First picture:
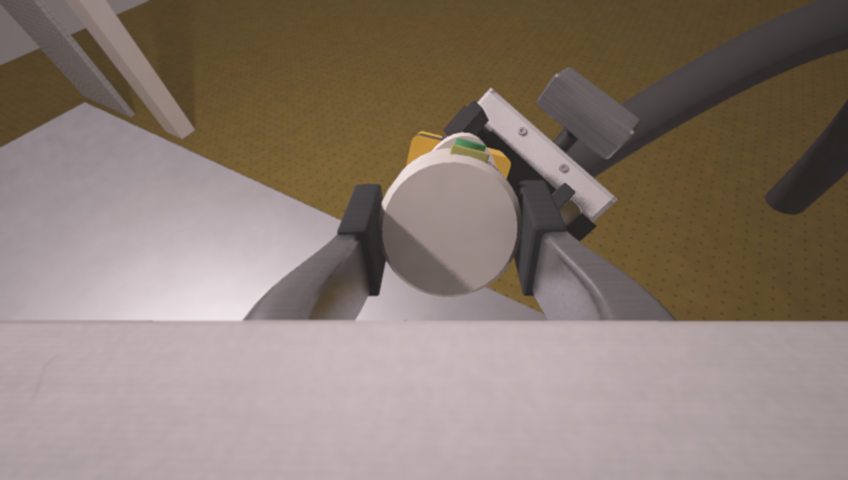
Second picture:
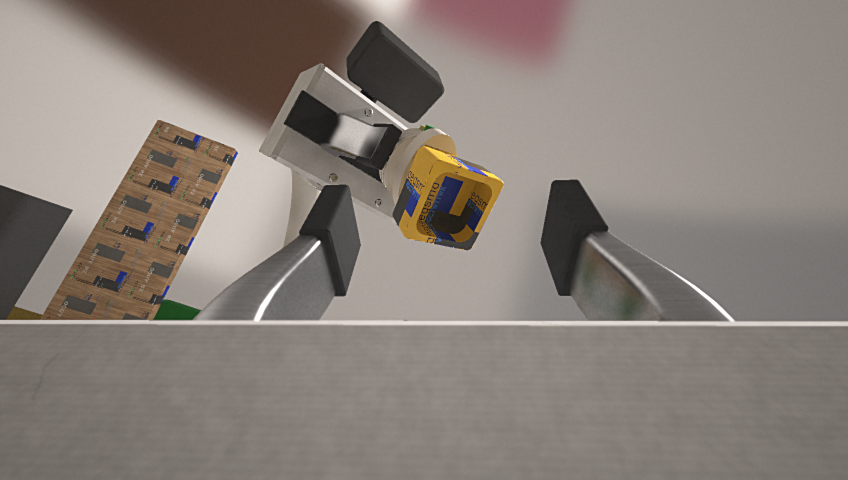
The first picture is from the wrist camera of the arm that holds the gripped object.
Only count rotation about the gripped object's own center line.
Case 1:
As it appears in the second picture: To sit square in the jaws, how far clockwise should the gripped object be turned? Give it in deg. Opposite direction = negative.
15
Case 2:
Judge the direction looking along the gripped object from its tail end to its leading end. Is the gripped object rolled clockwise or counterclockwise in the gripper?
Clockwise
